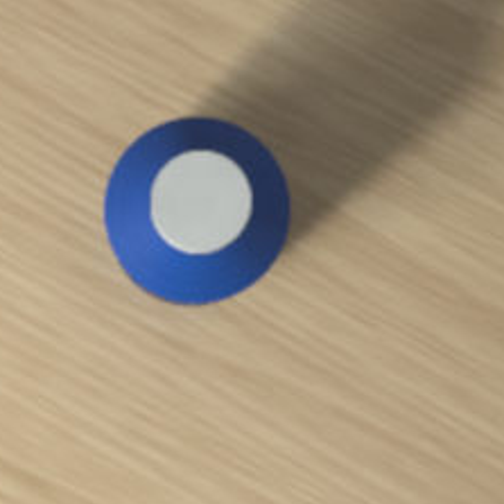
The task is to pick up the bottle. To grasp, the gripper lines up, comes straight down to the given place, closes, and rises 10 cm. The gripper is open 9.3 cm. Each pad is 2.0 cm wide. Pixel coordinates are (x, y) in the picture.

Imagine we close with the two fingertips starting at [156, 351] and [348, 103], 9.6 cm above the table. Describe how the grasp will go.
It slips out of the fingers as they lift.
